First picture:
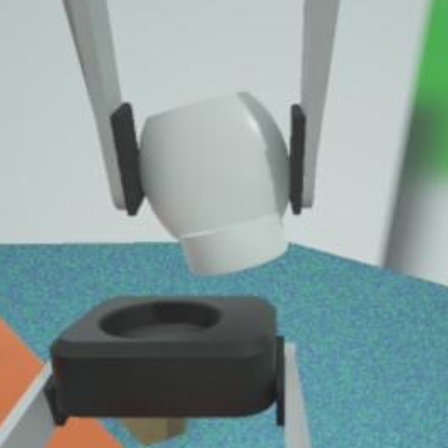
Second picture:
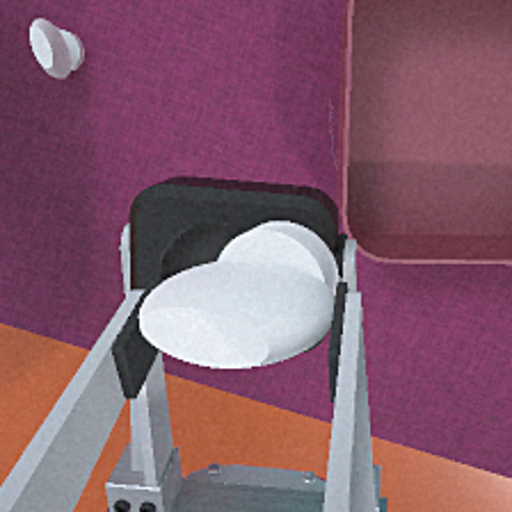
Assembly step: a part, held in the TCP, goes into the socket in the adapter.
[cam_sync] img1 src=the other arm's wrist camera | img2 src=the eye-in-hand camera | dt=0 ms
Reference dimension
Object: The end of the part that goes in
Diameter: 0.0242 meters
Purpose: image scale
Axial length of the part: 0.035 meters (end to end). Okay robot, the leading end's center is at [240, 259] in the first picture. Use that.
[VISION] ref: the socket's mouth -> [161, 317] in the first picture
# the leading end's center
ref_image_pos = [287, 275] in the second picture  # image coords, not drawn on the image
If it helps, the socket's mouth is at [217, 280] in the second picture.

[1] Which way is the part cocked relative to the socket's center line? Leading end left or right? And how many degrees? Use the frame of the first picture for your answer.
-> 14 degrees right

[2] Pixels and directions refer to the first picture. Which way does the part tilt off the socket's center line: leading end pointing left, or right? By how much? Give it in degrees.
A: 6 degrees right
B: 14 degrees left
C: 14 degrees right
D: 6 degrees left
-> C

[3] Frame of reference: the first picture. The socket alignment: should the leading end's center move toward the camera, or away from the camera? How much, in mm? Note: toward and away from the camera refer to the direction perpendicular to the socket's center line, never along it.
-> 3.4 mm toward

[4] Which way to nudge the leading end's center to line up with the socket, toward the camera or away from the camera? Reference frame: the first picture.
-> toward
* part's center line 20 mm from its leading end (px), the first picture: [216, 175]
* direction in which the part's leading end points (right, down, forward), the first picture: [0.24, 0.92, 0.32]
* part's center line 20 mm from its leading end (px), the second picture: [244, 306]
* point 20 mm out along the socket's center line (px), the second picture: [191, 310]
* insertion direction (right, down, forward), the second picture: [0.03, -0.25, 0.97]
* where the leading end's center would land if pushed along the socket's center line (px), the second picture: [295, 259]
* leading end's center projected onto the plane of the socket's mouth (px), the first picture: [241, 308]

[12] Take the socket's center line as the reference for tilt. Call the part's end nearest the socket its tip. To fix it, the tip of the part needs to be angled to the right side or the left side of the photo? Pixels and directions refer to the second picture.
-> It needs to be angled to the left side.

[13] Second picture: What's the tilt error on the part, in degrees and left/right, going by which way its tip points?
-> 14° right
